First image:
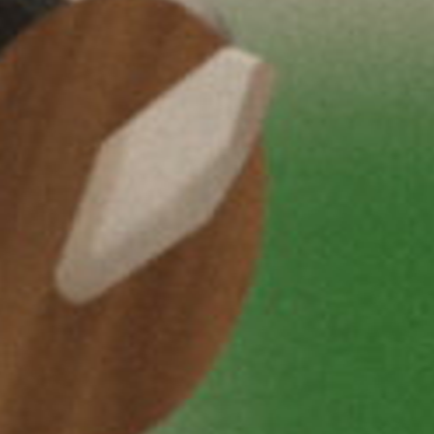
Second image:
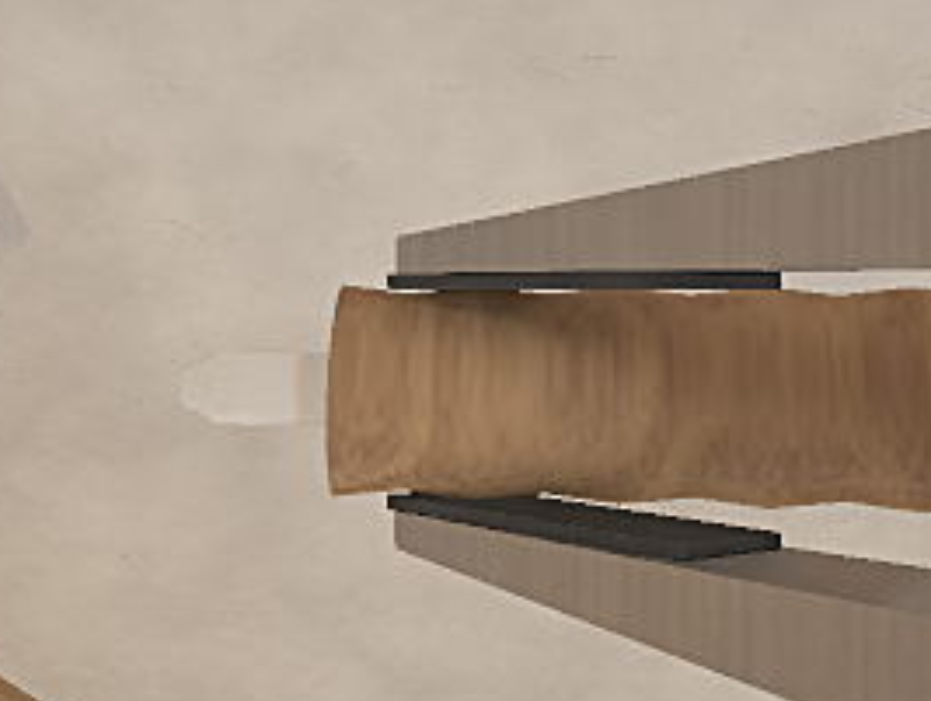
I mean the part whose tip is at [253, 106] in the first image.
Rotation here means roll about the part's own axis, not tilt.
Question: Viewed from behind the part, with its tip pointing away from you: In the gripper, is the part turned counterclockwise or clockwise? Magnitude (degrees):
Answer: 25.1 degrees clockwise
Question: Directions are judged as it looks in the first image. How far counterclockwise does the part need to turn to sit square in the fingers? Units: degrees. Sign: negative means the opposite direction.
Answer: -25.1
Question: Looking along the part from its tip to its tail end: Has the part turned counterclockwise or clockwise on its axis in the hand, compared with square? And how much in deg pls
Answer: 25.1 degrees counterclockwise
